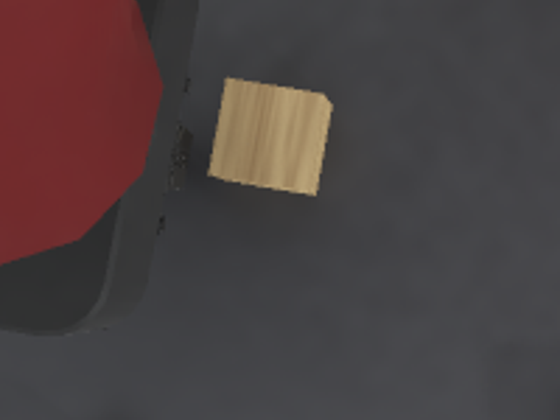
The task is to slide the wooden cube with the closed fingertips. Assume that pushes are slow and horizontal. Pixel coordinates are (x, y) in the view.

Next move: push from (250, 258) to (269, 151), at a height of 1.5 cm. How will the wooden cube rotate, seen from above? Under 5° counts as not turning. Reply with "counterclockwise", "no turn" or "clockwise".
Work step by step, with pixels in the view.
In the view, it goes mostly up.
The center of mass is at (272, 138).
The push's line passes through the center of mass.
Pushing up, through the center of mass, slides it with almost no turn.
Answer: no turn
